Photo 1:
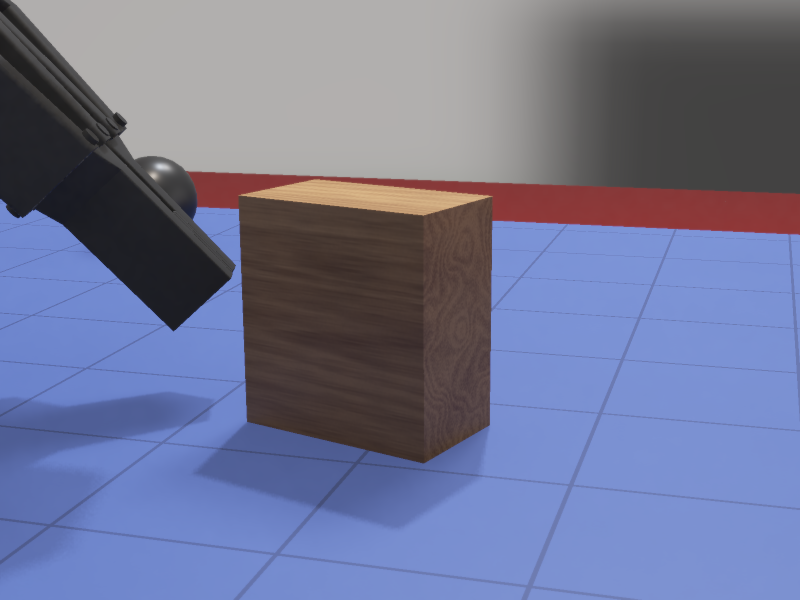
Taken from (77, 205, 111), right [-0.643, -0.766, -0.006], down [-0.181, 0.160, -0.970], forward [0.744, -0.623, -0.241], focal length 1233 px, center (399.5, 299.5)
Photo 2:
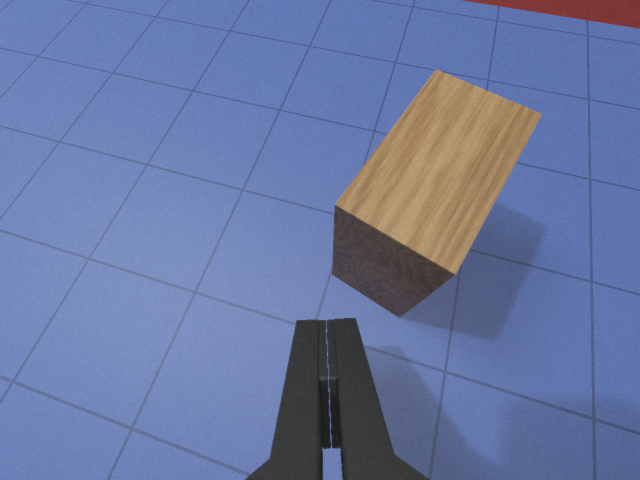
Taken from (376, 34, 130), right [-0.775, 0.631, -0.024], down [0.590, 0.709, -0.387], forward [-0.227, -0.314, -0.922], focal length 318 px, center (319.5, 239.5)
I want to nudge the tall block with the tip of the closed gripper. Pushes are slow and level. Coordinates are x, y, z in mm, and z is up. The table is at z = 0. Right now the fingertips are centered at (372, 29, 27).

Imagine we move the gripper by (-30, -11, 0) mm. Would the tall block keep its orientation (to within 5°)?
Yes
